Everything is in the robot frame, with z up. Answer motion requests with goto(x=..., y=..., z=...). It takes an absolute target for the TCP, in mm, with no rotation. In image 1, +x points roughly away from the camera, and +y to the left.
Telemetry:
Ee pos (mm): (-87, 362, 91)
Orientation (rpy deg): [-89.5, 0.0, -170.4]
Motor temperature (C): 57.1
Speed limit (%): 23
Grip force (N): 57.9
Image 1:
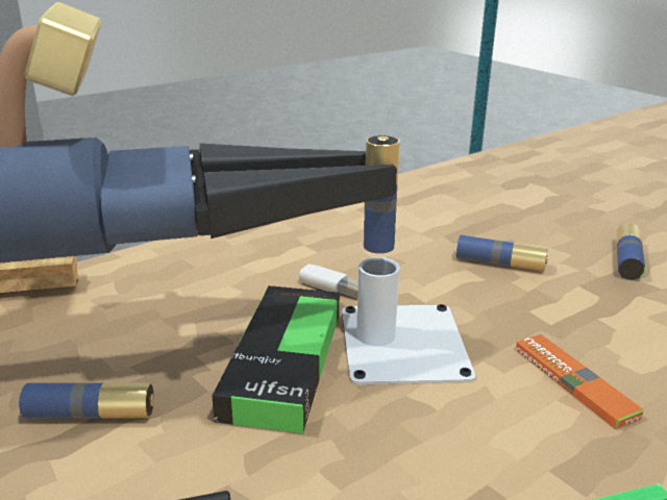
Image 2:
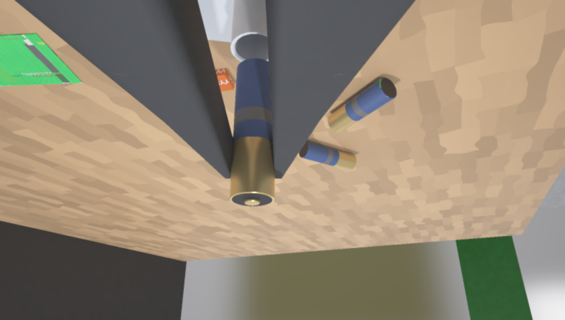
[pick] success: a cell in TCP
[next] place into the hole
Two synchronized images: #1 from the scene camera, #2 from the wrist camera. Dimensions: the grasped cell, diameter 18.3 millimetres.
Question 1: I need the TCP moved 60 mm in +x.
goto(x=-27, y=362, z=91)
